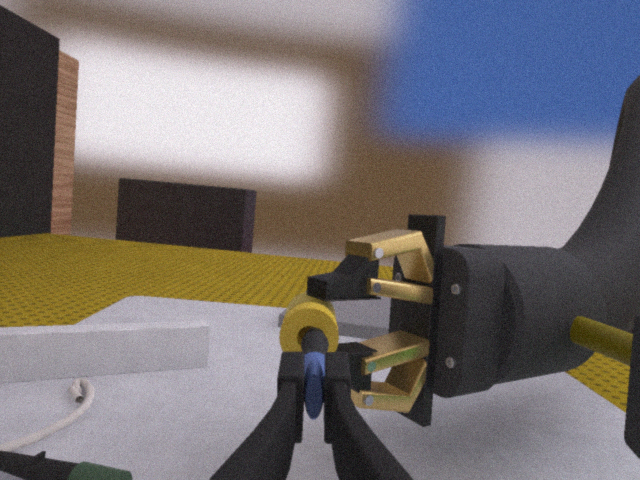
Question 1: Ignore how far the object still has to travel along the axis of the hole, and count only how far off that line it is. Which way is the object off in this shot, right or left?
It's off to the right.
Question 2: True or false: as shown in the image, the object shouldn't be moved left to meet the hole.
False
